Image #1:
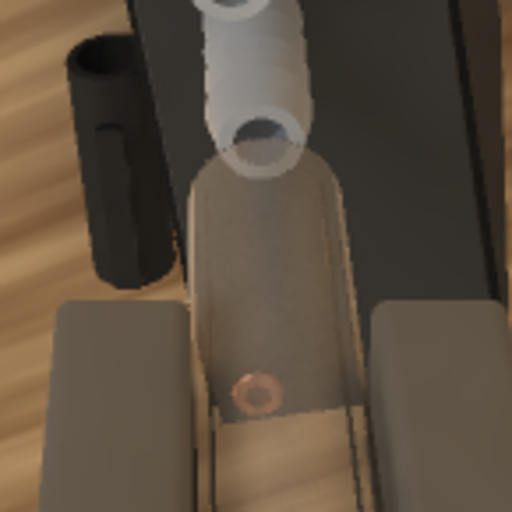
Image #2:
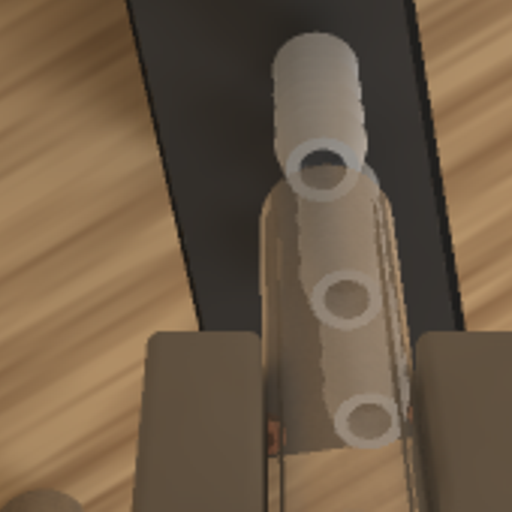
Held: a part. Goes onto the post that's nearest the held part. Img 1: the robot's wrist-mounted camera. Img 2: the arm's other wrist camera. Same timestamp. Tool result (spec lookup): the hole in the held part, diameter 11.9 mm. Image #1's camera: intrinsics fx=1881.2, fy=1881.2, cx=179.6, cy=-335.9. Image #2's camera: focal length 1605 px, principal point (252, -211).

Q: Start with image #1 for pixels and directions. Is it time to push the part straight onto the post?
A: Yes. It's lined up and straight, so guide it straight on.
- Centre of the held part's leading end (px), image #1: (265, 201)
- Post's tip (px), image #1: (261, 142)
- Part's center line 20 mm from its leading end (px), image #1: (275, 339)
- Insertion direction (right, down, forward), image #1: [0.00, -0.34, 0.94]
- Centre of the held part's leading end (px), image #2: (326, 219)
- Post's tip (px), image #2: (322, 169)
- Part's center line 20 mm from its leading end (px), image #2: (334, 334)
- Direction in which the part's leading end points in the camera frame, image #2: [0.00, -0.34, 0.94]
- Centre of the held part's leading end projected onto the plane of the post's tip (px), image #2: (322, 169)
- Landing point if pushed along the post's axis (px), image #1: (261, 142)
